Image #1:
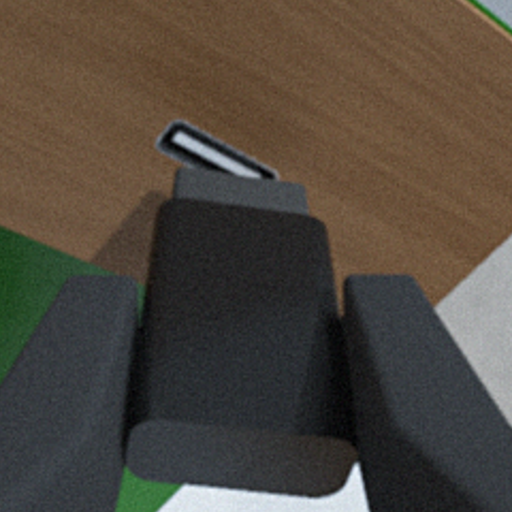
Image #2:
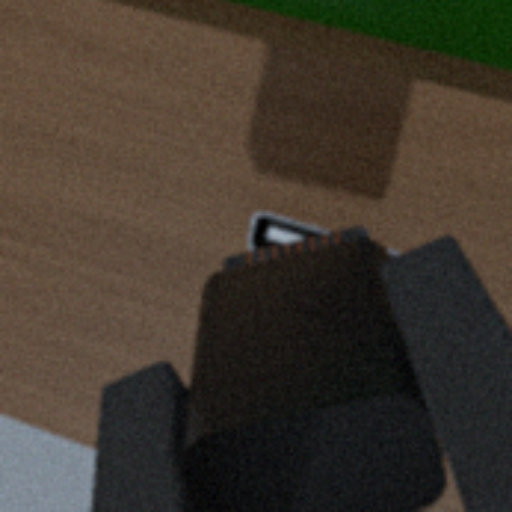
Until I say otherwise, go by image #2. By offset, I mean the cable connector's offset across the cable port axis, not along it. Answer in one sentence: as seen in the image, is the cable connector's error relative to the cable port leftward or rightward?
Its error is leftward.

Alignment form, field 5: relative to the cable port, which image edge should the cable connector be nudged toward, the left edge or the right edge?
Right edge

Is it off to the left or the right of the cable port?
left

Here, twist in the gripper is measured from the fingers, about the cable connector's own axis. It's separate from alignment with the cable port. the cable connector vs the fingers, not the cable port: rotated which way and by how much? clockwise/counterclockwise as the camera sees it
clockwise, 11°

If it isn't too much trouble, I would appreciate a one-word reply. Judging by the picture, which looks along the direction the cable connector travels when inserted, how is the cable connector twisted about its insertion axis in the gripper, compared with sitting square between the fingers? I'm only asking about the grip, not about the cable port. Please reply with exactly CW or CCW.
CW

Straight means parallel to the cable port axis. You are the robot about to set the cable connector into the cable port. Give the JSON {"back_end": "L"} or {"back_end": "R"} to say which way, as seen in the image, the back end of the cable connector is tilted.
{"back_end": "R"}

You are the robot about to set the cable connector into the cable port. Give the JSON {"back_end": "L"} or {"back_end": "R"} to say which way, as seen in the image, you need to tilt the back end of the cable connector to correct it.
{"back_end": "L"}

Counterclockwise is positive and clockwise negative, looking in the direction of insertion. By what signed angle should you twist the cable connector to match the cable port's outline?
-27°

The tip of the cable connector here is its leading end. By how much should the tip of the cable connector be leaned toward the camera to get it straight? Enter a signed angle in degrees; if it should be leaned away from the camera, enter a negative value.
7°

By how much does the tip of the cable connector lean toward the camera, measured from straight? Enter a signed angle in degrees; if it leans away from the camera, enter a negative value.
-7°
